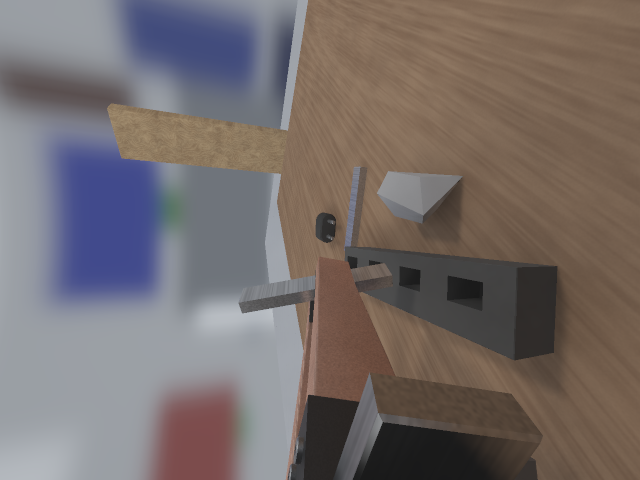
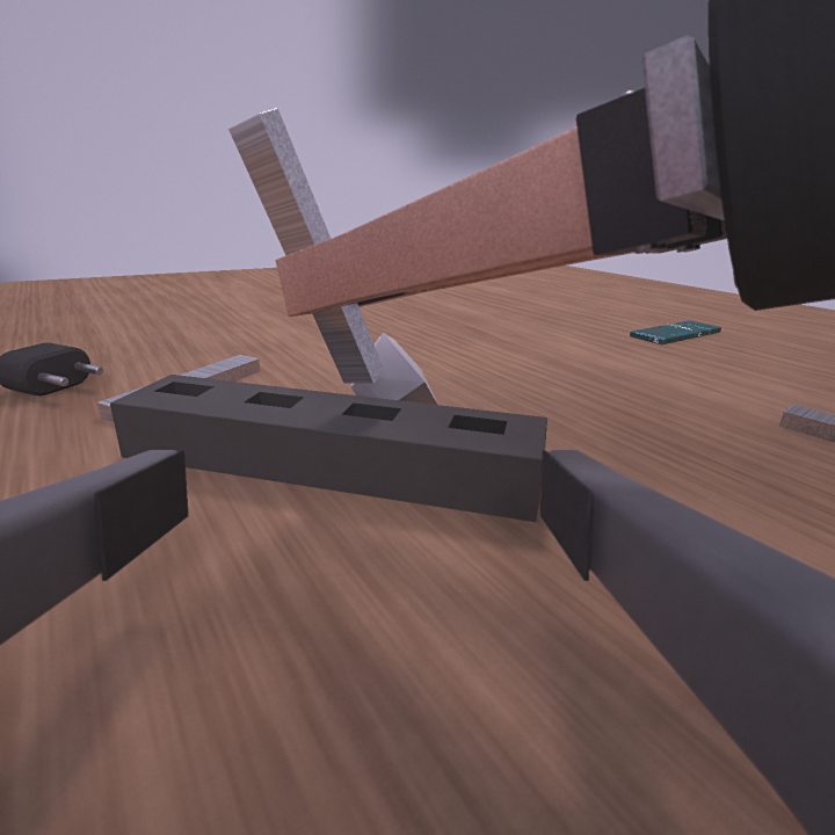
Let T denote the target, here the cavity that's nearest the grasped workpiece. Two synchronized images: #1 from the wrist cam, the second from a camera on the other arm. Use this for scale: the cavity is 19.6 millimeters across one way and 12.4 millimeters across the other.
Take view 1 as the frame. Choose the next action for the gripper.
Tilt the grasped workpiece's rear end 8 deg up in the image and 20 deg toward the camera, pivoting on its leading end. Twist it 20 deg counterclockwise, as seen from its rear end. Move the grasped workpiece 3 mm down in the image and 3 mm toward the camera. Then guide it straight in.
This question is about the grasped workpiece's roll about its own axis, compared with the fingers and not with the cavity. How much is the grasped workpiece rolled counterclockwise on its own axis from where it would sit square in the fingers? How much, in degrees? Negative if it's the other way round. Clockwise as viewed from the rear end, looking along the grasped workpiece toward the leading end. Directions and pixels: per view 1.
-2
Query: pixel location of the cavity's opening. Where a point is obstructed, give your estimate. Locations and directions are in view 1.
(409, 278)
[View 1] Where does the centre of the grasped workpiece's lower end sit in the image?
(388, 274)
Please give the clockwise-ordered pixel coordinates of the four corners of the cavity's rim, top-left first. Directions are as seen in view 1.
(399, 266), (420, 270), (419, 291), (399, 285)
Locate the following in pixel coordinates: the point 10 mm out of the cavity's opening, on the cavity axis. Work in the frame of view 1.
(395, 278)
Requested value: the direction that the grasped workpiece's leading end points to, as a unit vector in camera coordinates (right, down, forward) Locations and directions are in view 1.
[0.98, -0.17, 0.02]
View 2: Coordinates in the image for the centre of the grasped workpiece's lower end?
(364, 377)
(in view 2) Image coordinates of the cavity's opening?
(371, 411)
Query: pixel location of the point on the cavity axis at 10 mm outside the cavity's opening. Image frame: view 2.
(371, 386)
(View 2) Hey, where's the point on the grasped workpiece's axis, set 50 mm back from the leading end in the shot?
(307, 246)
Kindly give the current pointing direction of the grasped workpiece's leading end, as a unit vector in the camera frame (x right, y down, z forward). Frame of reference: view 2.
[0.32, 0.82, 0.47]
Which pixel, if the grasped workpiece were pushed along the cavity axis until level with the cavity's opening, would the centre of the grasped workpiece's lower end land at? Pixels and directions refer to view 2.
(364, 408)
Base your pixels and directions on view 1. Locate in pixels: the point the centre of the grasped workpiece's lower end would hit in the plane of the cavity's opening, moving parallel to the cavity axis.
(405, 273)
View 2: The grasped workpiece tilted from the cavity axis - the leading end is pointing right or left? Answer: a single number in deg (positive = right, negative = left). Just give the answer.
21
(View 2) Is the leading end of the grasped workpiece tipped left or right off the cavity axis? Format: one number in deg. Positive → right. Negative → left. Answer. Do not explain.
21
